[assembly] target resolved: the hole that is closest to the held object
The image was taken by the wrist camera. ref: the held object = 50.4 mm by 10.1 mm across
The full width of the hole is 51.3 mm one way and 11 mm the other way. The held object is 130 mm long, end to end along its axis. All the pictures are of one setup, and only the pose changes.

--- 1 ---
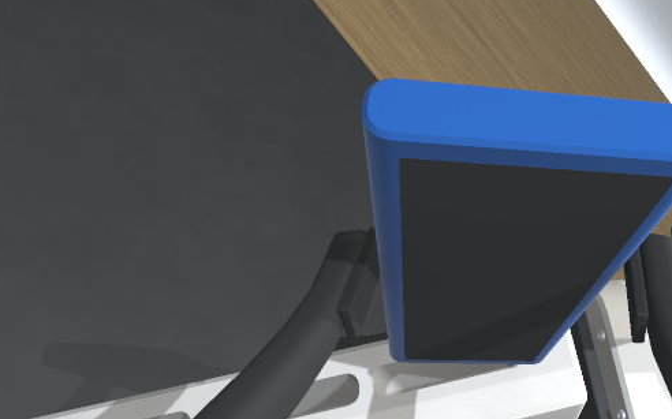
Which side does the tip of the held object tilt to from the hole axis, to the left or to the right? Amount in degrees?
Left, 10°
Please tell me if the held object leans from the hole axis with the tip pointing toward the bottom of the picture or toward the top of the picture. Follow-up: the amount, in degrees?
0°
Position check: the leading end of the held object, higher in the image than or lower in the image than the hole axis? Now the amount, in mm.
Higher, 2 mm
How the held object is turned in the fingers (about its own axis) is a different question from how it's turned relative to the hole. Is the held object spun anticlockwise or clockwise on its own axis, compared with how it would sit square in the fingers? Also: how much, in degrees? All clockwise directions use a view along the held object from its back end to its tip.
Anticlockwise, 3°
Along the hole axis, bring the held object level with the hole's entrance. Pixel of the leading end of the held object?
[473, 359]

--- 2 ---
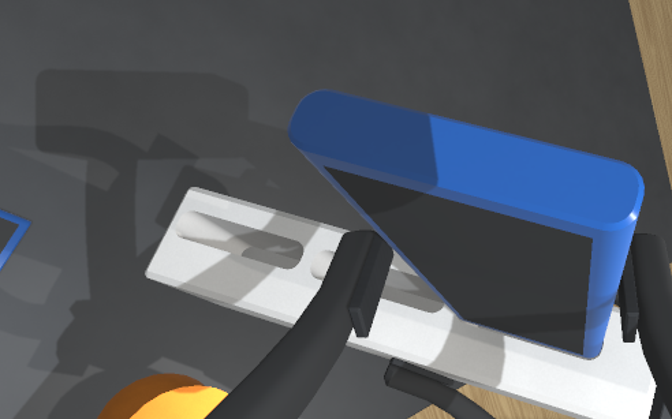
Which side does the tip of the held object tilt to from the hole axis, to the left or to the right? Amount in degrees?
0°
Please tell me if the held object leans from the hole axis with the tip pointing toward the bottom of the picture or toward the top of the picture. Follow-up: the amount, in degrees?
0°
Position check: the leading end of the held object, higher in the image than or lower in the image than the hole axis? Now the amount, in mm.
0 mm
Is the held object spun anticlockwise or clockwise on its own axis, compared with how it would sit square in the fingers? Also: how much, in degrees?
Clockwise, 16°
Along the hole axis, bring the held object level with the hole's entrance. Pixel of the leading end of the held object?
[528, 326]

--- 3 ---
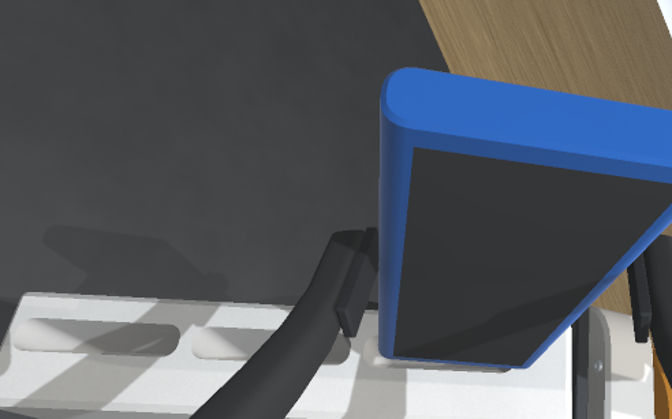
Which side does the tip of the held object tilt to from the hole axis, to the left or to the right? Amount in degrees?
Left, 7°
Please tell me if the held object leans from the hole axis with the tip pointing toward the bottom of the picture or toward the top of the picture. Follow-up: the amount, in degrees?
0°
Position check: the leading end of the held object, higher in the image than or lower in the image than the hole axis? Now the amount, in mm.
Lower, 1 mm
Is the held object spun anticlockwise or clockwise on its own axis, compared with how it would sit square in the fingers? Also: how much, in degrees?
0°
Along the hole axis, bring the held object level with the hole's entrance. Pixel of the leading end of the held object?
[458, 358]

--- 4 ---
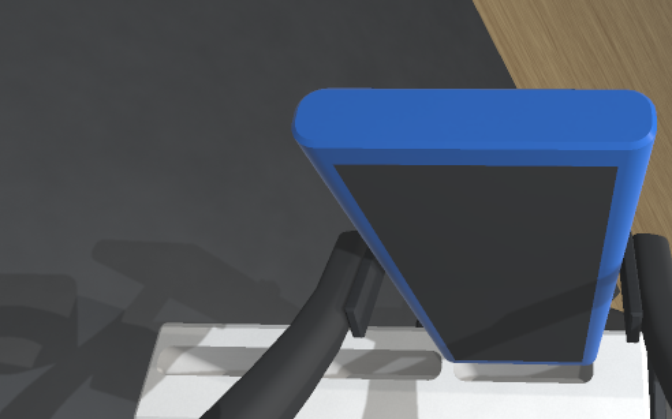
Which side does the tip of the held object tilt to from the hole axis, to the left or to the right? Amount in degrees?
0°
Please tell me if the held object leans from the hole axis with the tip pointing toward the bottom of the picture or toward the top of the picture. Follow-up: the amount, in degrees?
0°
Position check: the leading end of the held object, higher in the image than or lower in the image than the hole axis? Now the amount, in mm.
0 mm
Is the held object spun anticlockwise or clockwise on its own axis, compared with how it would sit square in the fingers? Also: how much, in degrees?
0°
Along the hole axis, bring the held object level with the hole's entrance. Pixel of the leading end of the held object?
[523, 367]
